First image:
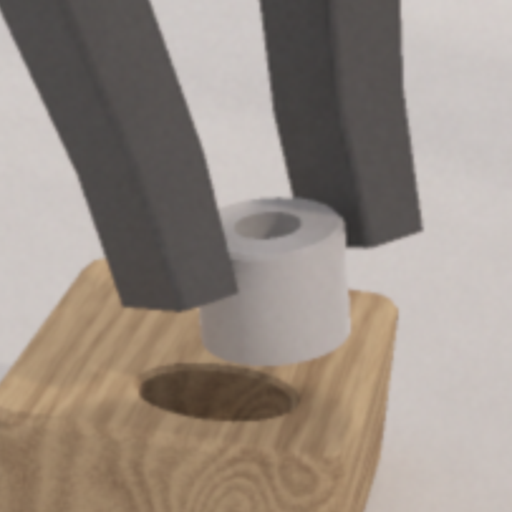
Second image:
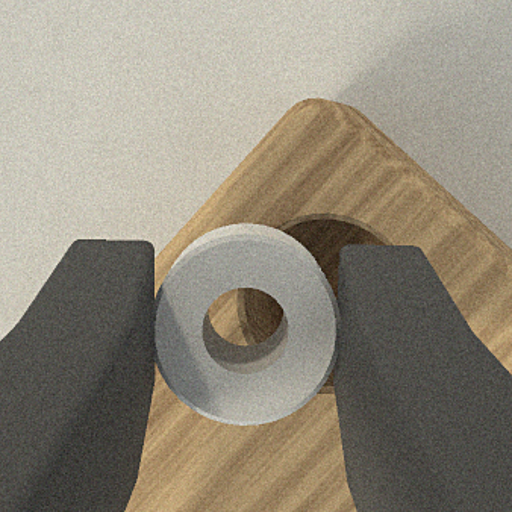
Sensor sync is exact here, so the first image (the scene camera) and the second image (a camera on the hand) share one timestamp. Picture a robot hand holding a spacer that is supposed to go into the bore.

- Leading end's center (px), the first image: [275, 332]
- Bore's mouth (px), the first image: [216, 391]
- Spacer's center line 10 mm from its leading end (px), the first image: [270, 267]
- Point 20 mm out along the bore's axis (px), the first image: [229, 254]
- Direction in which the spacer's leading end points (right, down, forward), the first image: [0.13, 0.89, 0.45]
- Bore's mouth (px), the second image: [325, 303]
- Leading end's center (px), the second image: [245, 307]
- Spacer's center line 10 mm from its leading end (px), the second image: [245, 321]
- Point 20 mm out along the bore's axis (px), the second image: [300, 331]
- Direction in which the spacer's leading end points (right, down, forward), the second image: [0.00, 0.00, 1.00]
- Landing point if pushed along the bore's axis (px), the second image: [258, 298]
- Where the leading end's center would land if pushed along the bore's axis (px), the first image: [269, 385]
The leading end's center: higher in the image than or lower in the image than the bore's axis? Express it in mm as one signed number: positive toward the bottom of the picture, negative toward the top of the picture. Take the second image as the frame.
-0.4
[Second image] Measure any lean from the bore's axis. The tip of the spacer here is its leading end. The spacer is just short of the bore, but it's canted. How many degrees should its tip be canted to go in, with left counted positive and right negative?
-12°
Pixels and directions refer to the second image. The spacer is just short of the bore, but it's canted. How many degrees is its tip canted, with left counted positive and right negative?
+12°
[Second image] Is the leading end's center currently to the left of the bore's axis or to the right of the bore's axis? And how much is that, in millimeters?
8.7 mm left
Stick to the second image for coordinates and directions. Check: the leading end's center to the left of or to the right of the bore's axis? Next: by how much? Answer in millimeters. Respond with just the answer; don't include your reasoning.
8.7 mm left
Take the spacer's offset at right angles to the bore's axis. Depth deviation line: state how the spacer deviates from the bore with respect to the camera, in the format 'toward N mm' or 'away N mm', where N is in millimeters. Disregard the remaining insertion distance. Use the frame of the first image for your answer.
away 4.7 mm
